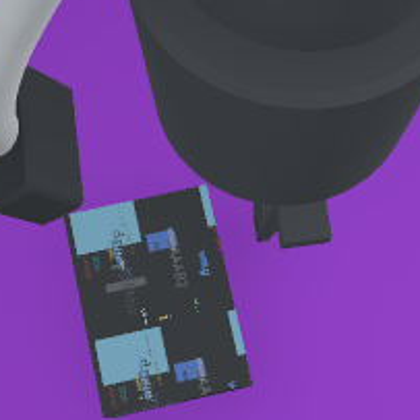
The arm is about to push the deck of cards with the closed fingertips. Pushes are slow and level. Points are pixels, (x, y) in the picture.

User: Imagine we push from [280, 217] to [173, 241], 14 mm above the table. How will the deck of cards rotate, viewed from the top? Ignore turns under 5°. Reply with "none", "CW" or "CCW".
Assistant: CCW
